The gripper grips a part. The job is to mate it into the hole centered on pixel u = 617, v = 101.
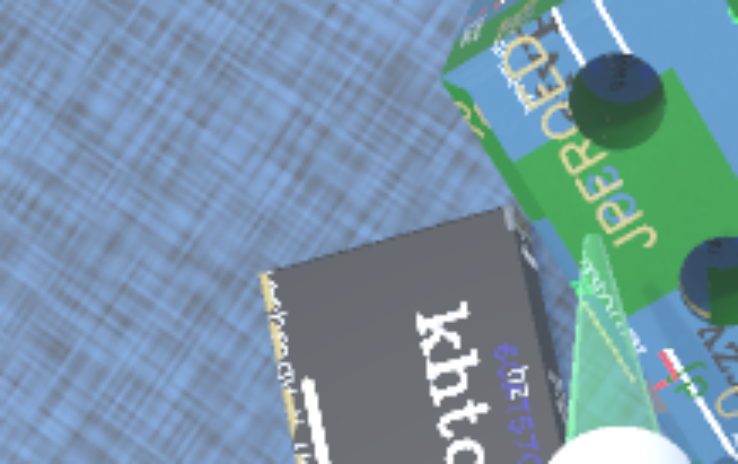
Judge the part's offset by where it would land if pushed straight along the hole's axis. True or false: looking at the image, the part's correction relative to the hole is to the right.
True
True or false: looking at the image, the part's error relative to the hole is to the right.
False
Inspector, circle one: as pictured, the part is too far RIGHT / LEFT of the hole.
Left
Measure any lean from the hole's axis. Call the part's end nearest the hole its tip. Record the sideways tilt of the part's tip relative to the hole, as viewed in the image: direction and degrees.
Left, 4°
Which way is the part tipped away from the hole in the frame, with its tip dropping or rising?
rising
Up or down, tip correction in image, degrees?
Down 9°
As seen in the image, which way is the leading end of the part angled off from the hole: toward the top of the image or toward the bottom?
top
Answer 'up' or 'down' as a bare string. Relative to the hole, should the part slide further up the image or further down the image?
up
